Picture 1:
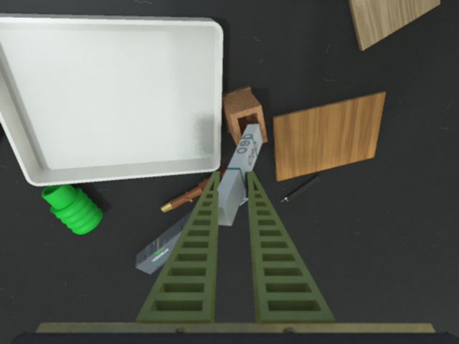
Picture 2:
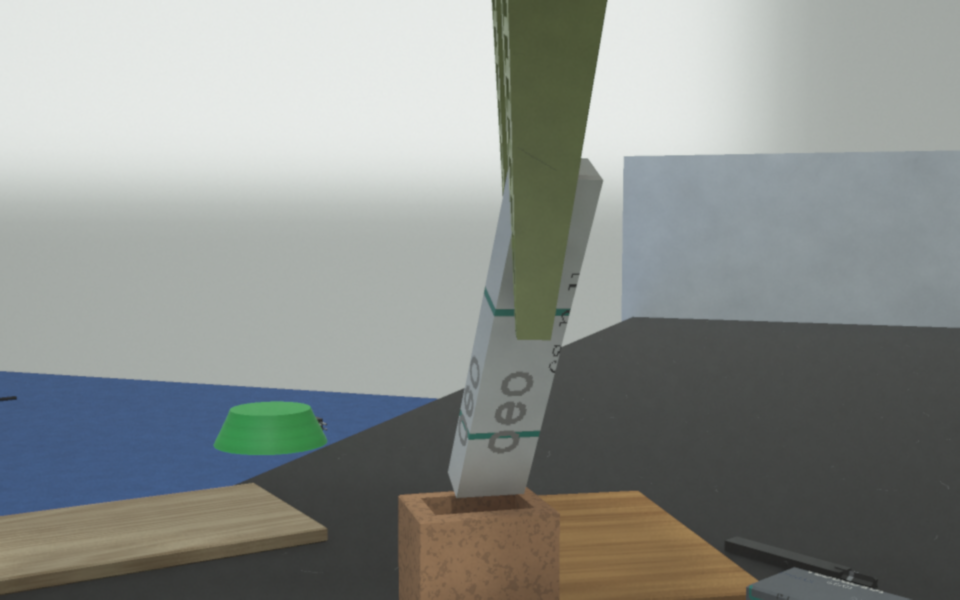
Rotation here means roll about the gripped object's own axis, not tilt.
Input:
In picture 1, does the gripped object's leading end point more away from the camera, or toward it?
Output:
away

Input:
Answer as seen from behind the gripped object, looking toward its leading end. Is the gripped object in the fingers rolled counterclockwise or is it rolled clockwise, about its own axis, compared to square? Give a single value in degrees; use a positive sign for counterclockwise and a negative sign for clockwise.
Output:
15
